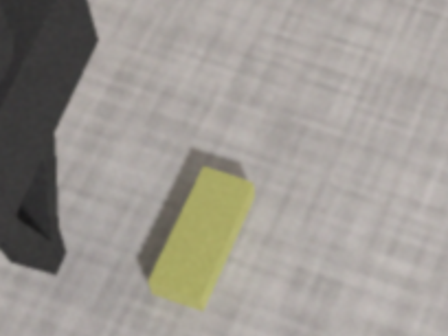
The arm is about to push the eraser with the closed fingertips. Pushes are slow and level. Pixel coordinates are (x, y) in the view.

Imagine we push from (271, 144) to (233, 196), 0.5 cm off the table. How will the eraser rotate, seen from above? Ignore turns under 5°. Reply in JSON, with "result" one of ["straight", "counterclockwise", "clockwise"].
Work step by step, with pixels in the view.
In the view, it goes mostly down.
The center of mass is at (203, 237).
The push's line passes through the center of mass.
Pushing down, through the center of mass, slides it with almost no turn.
Answer: {"result": "straight"}
